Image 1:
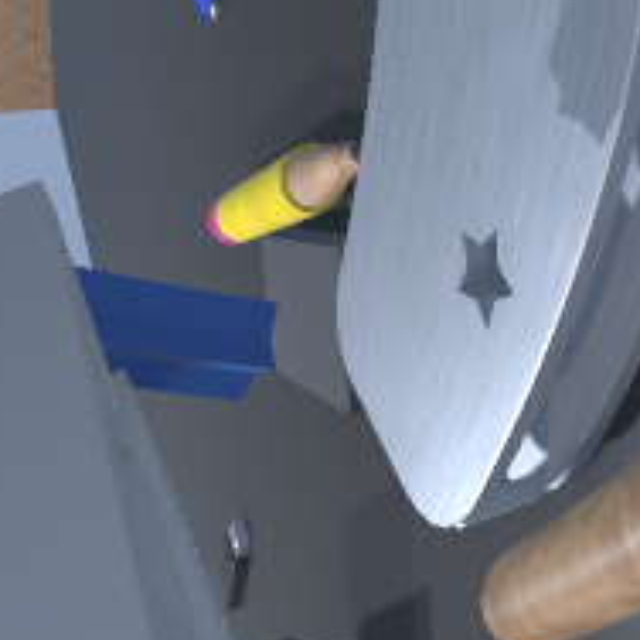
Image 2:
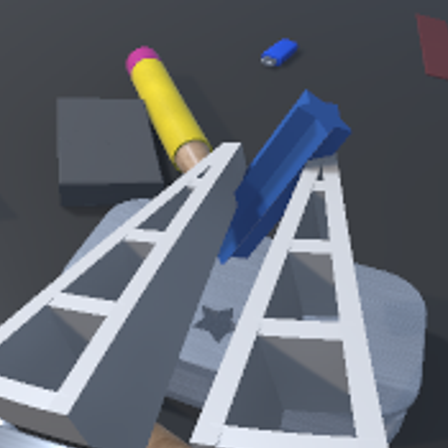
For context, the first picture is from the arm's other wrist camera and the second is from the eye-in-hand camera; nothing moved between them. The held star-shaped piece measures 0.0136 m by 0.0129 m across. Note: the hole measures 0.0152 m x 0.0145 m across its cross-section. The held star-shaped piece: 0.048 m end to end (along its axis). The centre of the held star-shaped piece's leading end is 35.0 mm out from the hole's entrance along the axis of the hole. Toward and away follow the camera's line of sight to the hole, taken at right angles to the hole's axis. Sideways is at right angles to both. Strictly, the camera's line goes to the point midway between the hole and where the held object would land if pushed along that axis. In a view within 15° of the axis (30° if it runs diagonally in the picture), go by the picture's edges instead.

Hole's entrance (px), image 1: (482, 275)
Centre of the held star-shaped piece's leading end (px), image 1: (253, 346)
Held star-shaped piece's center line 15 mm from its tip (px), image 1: (143, 329)
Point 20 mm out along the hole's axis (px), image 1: (355, 306)
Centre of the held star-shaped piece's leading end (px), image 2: (222, 244)
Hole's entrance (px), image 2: (217, 322)
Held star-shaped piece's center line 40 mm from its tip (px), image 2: (304, 138)
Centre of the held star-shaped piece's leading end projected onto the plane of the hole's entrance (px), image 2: (212, 329)
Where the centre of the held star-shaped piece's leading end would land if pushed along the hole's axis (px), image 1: (492, 291)
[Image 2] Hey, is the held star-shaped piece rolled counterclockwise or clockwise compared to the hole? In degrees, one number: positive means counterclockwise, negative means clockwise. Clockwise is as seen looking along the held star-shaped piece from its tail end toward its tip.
2
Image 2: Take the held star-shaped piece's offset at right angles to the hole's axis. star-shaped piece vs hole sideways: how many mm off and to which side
1.2 mm, left
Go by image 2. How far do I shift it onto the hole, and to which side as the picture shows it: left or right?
1.2 mm to the right
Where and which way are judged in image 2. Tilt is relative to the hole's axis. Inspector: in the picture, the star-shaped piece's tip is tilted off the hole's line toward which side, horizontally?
Left
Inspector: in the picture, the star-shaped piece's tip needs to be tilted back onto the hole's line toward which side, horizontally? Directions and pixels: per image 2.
Right
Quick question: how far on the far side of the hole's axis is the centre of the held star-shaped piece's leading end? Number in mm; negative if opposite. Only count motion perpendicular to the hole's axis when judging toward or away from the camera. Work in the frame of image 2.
-2.8
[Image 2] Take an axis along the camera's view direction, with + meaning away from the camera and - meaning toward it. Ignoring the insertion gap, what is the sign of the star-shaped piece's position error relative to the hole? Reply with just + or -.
-
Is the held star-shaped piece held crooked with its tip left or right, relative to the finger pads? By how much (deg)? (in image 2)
Left, 40 degrees
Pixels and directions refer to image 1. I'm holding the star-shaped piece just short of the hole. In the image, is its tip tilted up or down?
Down
